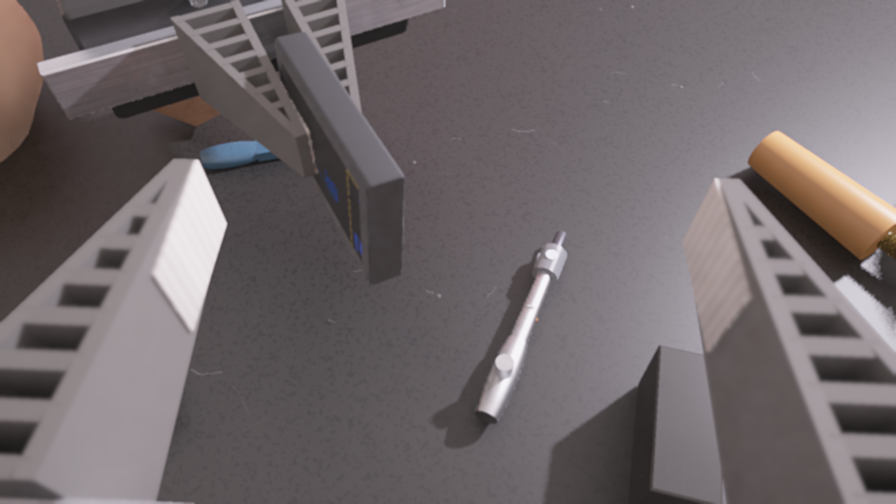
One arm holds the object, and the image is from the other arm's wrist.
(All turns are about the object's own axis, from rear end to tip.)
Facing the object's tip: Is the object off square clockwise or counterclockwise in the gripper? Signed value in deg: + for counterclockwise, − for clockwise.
-5
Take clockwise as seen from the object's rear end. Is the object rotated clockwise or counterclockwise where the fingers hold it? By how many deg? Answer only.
5° counterclockwise
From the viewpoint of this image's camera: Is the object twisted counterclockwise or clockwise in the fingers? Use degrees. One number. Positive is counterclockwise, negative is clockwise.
-5
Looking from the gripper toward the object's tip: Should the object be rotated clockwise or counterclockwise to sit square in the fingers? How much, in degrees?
5° clockwise
